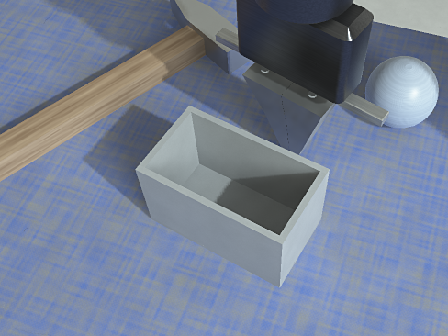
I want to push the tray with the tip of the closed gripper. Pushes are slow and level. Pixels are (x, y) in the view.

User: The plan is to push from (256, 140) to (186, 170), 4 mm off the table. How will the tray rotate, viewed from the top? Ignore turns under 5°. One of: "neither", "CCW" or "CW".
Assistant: CCW
